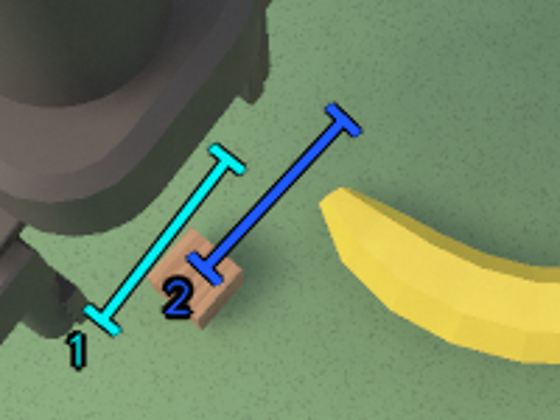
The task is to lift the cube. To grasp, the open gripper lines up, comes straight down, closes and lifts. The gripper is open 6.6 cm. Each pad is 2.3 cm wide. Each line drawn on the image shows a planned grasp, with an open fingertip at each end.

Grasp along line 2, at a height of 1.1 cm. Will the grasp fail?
Yes
